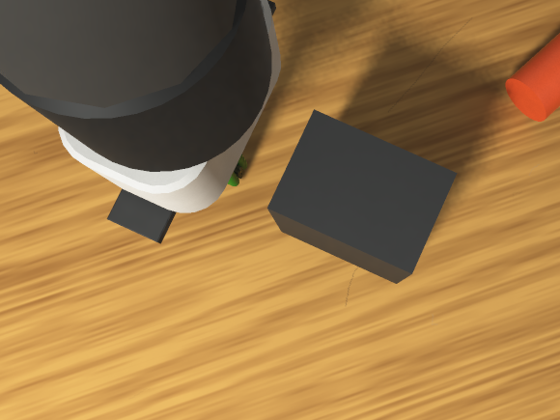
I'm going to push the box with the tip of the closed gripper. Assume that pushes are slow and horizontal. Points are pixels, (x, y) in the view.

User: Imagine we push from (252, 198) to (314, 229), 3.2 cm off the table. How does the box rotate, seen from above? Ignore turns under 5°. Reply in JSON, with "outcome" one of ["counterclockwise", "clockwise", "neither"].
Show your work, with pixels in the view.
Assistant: In the view, it goes mostly right.
The center of mass is at (359, 205).
The push's line passes below the center of mass.
Pushing right, below the center of mass, turns it counterclockwise.
Answer: {"outcome": "counterclockwise"}
